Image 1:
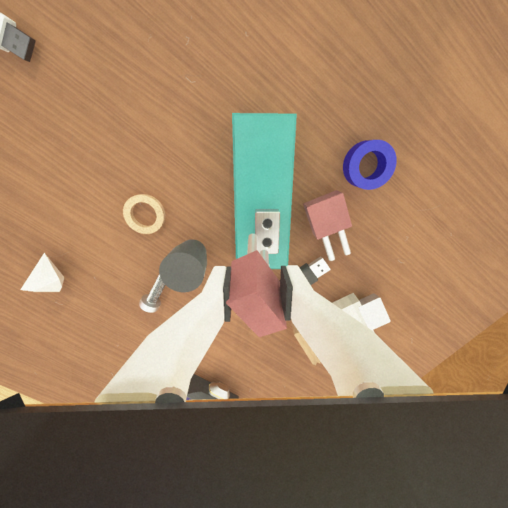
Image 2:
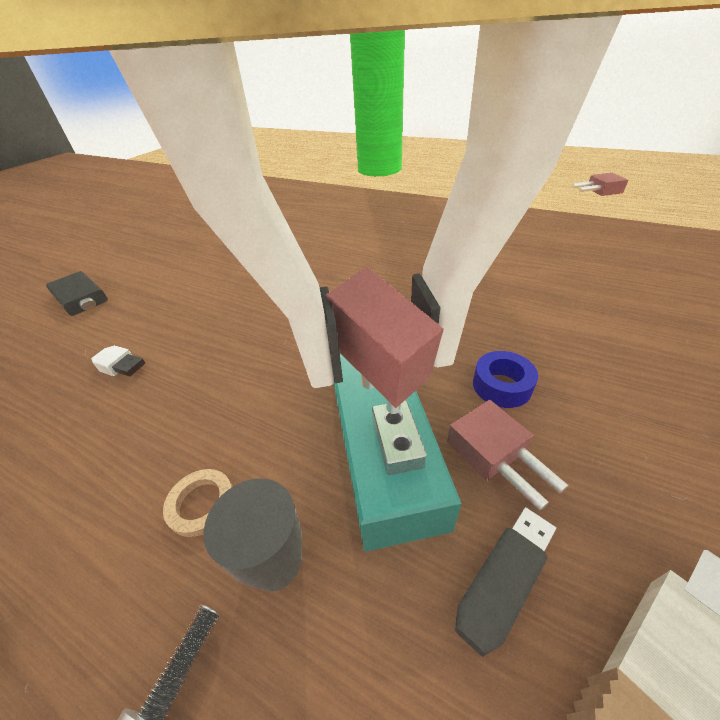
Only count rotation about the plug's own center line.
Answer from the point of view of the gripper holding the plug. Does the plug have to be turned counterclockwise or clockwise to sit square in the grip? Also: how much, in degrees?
clockwise, 31°
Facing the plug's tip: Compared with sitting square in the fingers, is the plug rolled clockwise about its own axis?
yes
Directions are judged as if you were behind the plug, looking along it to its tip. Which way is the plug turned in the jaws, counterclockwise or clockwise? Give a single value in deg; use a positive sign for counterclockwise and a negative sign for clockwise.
31
